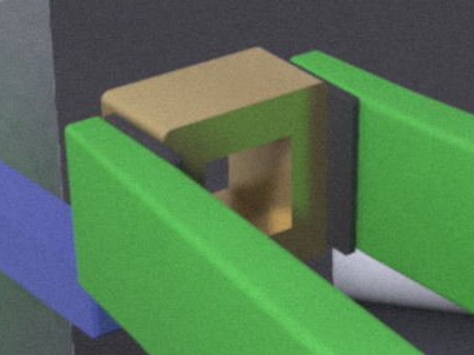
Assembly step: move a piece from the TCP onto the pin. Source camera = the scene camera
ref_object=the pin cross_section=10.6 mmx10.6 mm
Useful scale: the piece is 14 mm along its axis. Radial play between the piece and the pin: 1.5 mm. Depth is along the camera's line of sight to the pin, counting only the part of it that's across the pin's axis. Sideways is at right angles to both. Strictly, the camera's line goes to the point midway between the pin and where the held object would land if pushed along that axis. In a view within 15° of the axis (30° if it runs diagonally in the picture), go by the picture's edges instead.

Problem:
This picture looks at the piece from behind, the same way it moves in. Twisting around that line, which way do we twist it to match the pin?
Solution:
Clockwise.

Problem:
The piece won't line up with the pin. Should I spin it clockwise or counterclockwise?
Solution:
Spin it 3° clockwise.

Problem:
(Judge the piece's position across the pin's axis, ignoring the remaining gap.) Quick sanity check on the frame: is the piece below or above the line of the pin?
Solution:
Above

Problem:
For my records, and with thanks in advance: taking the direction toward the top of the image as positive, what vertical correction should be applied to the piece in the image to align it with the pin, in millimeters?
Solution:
-21.9 mm

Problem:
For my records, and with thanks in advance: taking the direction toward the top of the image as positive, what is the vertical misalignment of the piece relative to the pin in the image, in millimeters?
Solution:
+21.9 mm

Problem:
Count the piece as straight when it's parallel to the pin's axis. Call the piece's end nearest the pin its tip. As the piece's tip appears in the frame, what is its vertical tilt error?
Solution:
Tip tilted up

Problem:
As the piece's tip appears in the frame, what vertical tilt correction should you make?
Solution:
Tip tilted down

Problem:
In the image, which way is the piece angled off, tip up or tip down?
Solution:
Tip up

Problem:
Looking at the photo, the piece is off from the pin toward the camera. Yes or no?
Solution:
Yes

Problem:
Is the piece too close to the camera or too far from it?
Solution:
Too close

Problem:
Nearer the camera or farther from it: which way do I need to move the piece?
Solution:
Farther from it.

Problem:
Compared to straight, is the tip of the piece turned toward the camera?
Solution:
Yes
